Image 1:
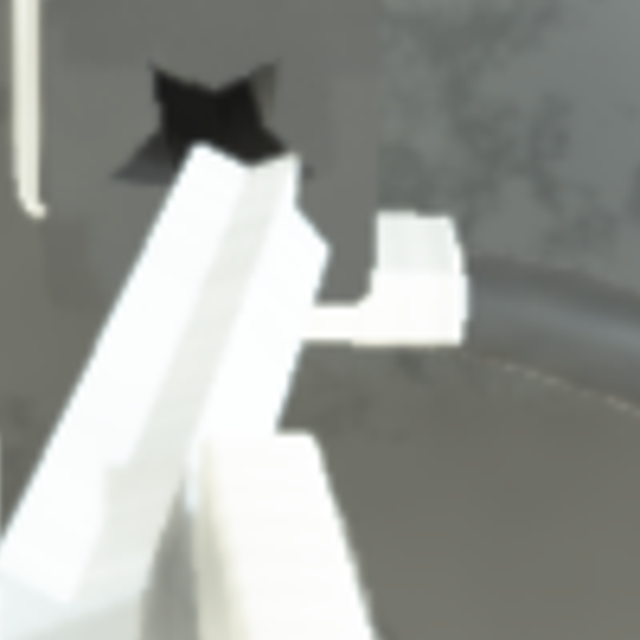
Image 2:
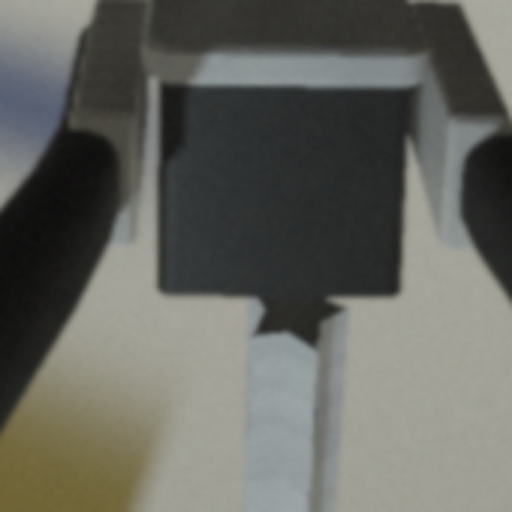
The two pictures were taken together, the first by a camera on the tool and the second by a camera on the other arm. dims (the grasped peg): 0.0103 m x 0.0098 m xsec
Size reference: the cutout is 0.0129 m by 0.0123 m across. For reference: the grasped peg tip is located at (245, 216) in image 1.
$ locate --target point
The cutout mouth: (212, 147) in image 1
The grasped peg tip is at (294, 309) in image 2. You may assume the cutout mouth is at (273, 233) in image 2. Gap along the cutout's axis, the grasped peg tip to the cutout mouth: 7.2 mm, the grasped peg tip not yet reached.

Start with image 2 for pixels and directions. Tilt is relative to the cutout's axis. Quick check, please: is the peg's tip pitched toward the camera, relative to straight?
Yes
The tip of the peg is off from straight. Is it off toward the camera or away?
toward
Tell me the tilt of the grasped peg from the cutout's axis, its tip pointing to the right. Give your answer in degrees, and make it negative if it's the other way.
0
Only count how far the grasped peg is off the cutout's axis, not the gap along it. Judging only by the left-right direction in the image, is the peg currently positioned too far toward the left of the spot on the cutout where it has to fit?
No
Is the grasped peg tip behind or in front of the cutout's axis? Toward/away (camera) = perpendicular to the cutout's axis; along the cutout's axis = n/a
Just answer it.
in front
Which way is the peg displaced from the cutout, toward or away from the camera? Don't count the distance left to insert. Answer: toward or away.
toward
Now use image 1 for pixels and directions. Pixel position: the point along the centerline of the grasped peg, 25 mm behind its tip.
(180, 378)
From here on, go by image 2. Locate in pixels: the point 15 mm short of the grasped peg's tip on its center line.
(289, 418)
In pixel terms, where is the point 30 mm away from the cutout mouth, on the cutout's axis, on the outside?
(266, 506)
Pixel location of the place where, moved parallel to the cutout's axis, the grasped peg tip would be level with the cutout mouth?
(296, 241)
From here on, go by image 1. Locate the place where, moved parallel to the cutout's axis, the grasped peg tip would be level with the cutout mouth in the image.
(233, 178)
